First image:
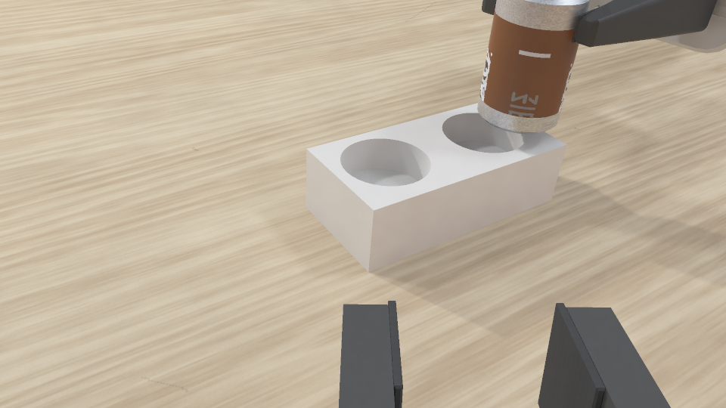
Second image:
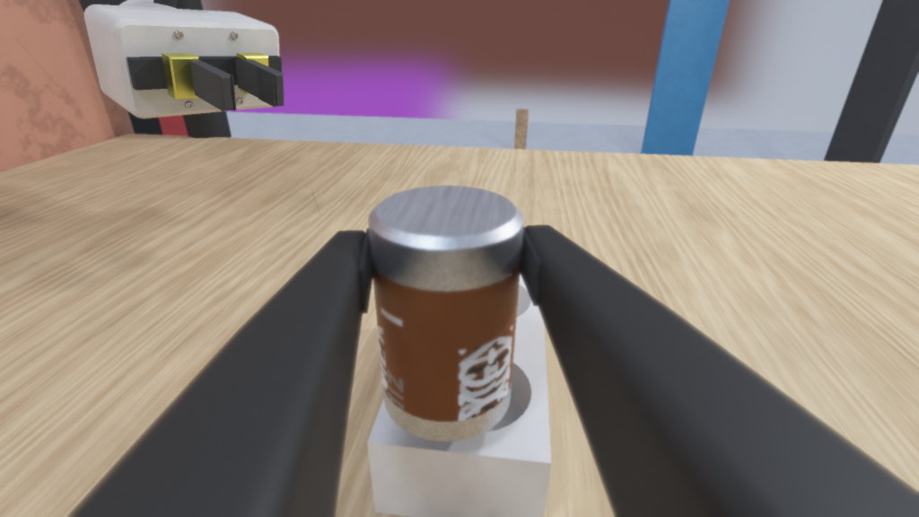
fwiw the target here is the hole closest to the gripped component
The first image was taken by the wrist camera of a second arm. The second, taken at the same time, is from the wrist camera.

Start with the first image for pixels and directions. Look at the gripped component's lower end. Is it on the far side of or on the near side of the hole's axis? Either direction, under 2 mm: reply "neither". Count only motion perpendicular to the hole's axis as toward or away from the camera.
far side

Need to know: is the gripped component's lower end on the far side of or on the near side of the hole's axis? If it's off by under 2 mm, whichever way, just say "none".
far side

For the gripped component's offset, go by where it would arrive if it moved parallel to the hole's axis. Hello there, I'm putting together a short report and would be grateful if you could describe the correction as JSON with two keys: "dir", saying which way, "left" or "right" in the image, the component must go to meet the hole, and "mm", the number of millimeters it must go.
{"dir": "left", "mm": 14.1}

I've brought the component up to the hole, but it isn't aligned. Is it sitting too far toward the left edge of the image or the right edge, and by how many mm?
The right edge, 14.1 mm

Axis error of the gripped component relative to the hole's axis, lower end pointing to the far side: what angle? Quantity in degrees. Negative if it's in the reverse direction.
0.0
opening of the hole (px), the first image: (483,131)
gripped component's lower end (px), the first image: (516,116)
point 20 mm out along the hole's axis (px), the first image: (490,94)
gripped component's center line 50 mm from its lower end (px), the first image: (539,15)
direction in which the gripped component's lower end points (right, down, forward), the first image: [-0.06, 0.82, 0.58]
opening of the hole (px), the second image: (472,386)
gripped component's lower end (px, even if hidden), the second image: (447,395)
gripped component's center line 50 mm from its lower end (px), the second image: (446,252)
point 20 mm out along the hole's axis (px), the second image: (473,339)
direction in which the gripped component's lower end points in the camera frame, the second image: [-0.01, 0.89, 0.46]
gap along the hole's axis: 8.2 mm
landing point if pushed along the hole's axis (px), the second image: (447,415)
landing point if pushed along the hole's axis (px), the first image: (513,131)
